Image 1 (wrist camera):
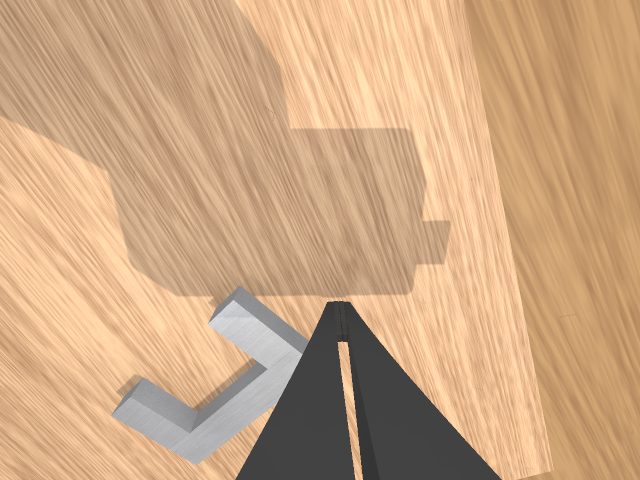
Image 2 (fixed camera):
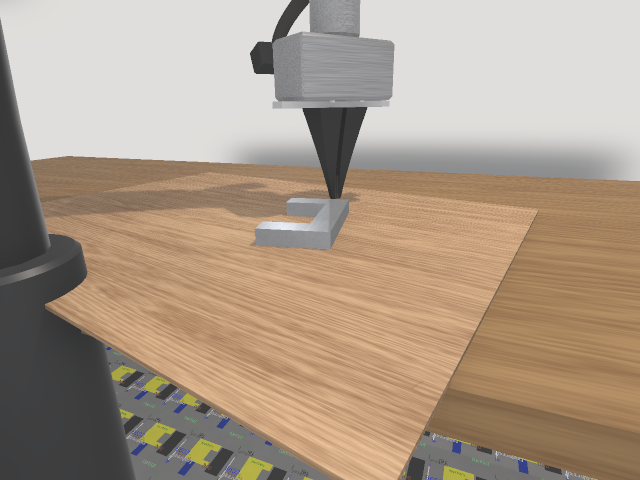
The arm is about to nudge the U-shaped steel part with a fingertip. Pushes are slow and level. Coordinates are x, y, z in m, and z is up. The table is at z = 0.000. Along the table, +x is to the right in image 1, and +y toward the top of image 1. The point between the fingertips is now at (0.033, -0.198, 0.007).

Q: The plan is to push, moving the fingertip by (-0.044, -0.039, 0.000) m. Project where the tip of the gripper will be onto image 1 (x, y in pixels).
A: (252, 369)

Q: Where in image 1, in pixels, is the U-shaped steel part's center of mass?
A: (226, 389)

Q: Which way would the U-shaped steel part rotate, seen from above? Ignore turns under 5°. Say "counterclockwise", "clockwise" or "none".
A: none
